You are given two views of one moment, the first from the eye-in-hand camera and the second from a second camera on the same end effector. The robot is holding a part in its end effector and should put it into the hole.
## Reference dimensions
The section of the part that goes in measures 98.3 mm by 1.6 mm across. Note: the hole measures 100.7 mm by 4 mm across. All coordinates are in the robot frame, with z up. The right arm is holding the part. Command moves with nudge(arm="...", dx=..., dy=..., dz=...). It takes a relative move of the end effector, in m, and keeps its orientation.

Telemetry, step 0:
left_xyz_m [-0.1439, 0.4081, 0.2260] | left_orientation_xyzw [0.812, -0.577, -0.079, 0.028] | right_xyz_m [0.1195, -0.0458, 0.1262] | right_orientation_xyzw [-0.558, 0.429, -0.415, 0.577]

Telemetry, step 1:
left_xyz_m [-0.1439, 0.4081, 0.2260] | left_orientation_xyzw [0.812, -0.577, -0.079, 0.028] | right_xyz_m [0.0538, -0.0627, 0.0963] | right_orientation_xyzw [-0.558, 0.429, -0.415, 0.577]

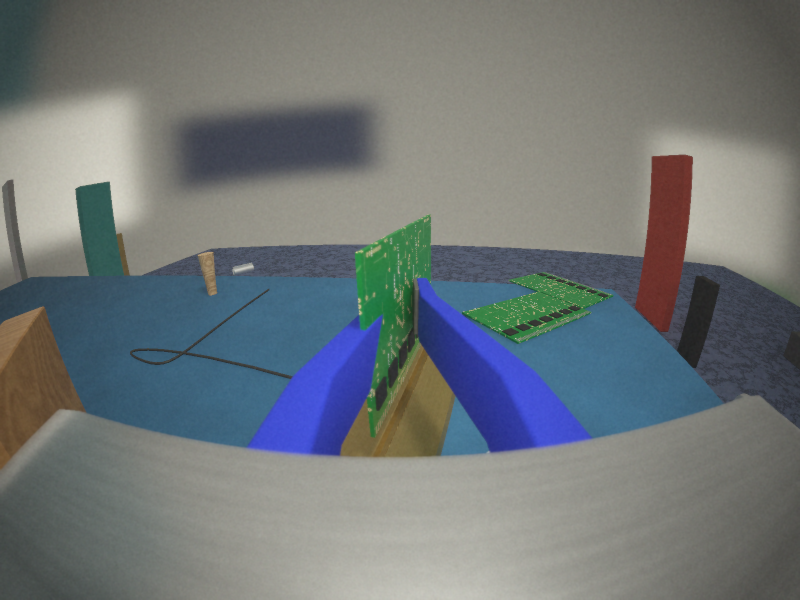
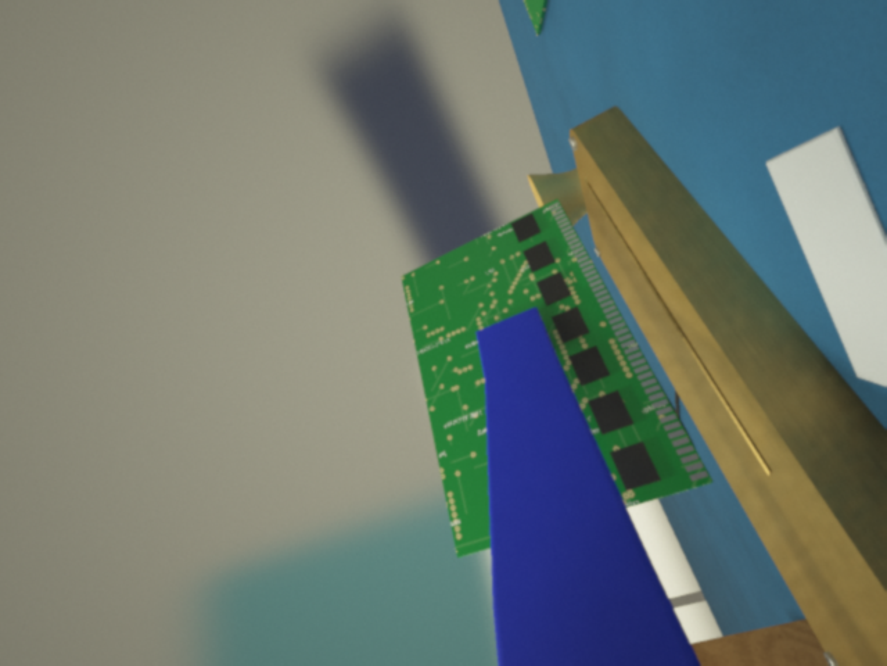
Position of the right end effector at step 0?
[0.1195, -0.0458, 0.1262]
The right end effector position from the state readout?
[0.0538, -0.0627, 0.0963]
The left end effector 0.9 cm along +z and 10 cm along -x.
nudge(arm="left", dx=-0.1000, dy=0.0000, dz=0.0090)
